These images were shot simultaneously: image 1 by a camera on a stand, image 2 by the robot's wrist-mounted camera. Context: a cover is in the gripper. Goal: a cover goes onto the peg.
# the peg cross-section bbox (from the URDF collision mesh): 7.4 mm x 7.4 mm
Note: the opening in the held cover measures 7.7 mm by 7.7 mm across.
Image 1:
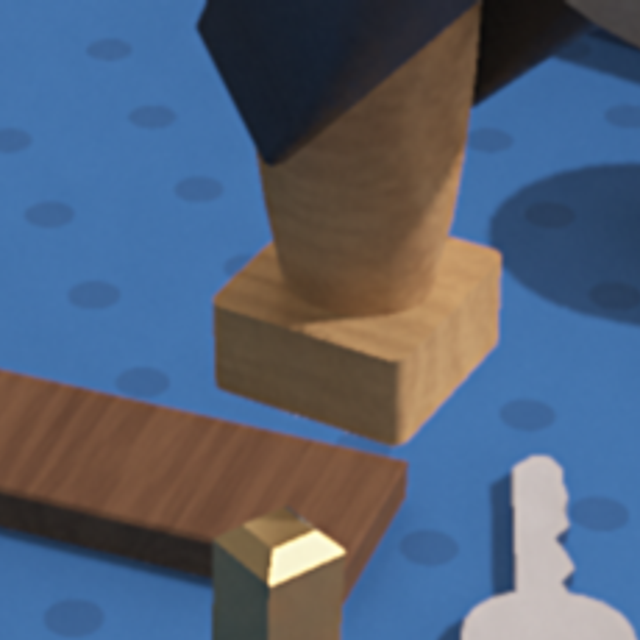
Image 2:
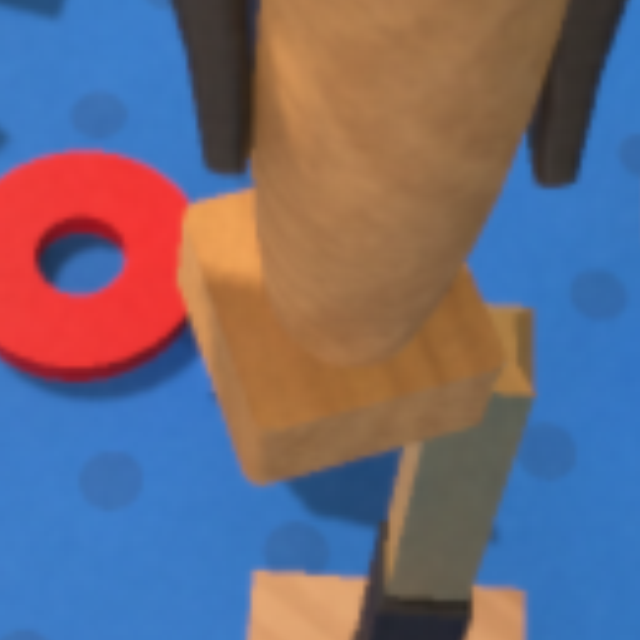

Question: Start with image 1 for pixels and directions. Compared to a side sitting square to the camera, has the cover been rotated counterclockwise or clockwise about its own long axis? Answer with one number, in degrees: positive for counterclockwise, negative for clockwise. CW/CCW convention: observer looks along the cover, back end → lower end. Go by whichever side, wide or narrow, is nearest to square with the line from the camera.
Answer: -29.1

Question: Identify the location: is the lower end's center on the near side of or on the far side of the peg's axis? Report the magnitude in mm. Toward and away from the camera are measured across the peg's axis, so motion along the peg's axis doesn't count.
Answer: 12.1 mm to the far side

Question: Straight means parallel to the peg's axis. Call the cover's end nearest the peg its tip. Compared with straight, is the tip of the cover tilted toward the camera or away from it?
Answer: The tip is tilted 1.6° away from the camera.

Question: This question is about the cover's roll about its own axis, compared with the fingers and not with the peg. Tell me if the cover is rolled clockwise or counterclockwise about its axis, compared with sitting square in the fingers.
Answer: counterclockwise

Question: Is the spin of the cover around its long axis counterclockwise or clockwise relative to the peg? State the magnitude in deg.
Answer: 22.2 deg counterclockwise

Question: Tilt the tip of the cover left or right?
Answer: Left

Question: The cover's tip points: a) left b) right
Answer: b
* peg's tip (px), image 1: (279, 528)
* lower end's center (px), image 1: (356, 364)
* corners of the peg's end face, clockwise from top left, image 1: (242, 524), (284, 506), (315, 531), (274, 550)
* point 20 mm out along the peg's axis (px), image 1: (285, 310)
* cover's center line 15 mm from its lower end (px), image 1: (357, 202)
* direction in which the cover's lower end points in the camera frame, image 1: [0.06, 0.75, 0.65]
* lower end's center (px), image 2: (328, 345)
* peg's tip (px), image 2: (488, 336)
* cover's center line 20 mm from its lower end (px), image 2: (366, 183)
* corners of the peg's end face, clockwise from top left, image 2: (461, 309), (515, 313), (515, 362), (460, 358)
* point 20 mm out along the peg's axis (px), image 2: (529, 184)
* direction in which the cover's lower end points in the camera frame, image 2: [-0.13, 0.61, 0.78]
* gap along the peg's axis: 7.4 mm
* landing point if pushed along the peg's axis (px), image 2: (321, 396)
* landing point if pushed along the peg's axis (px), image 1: (353, 440)
